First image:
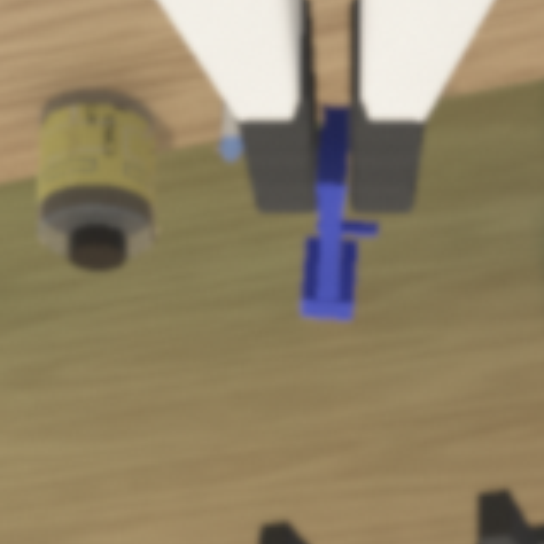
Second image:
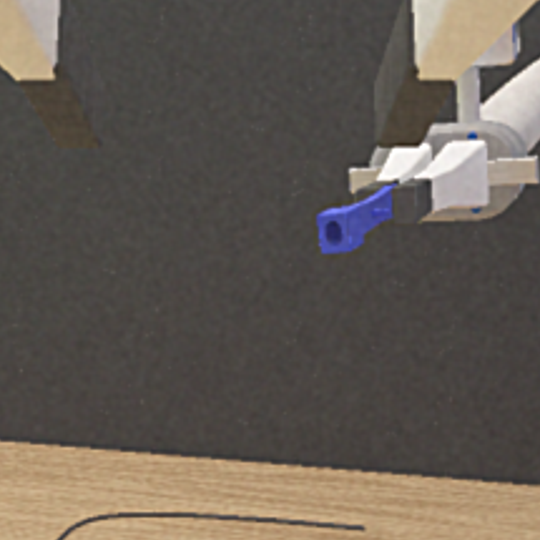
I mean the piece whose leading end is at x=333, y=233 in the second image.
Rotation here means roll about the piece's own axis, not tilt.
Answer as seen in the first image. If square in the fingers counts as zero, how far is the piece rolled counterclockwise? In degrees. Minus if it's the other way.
-4
